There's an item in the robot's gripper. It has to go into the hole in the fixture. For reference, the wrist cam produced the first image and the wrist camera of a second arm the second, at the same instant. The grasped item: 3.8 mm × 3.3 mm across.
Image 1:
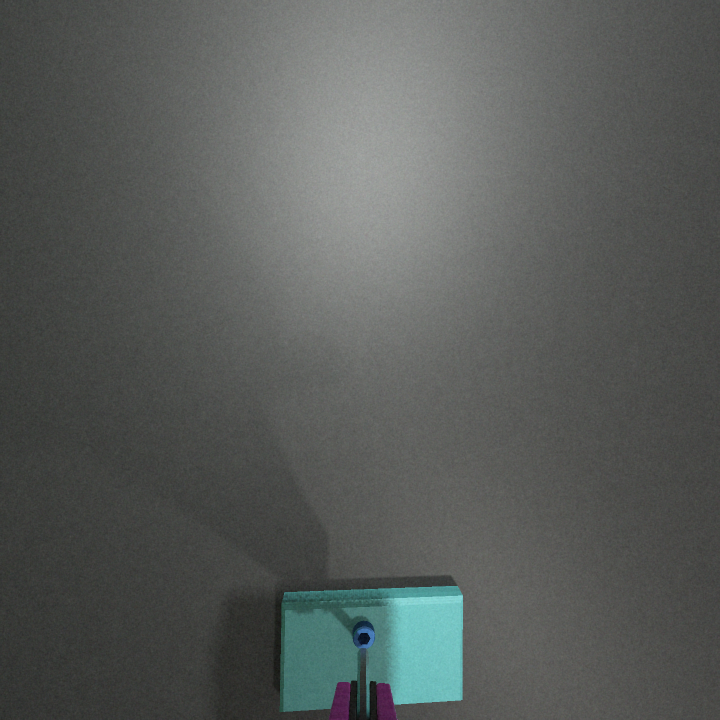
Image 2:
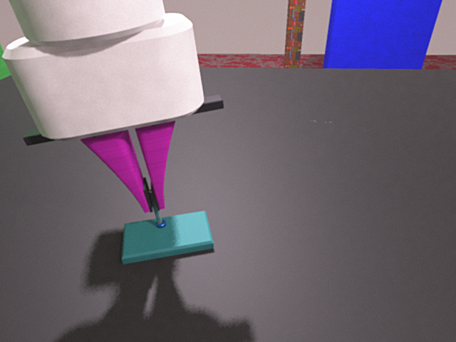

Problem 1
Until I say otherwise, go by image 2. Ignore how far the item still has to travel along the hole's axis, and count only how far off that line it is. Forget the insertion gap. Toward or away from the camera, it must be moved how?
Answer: Away from the camera
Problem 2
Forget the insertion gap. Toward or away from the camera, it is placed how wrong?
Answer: Too much toward the camera
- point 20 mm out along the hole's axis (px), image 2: [157, 202]
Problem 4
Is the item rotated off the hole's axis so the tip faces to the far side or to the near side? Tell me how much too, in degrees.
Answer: far side, 3°
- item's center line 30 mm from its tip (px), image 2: [151, 194]
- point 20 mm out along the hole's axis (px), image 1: [369, 698]
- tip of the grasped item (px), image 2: [160, 222]
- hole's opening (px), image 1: [364, 638]
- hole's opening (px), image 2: [160, 222]
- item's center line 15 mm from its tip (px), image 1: [363, 699]
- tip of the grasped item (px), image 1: [363, 651]
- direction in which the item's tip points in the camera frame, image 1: [0.00, -0.03, 1.00]
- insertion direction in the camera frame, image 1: [-0.07, 0.02, 1.00]
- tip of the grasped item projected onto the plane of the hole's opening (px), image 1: [362, 646]
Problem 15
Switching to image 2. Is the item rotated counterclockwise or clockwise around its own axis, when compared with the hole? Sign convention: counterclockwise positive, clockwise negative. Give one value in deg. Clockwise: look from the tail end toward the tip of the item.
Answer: 0
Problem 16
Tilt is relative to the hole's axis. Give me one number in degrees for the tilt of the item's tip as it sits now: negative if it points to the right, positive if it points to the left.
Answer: -5°
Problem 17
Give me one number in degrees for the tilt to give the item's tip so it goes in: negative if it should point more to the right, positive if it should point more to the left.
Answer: +5°
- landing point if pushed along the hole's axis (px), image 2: [160, 224]
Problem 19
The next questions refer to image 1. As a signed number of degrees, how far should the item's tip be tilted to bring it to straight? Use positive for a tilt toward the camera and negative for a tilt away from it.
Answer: -3°
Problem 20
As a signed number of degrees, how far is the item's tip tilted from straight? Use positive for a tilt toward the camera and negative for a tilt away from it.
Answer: +3°
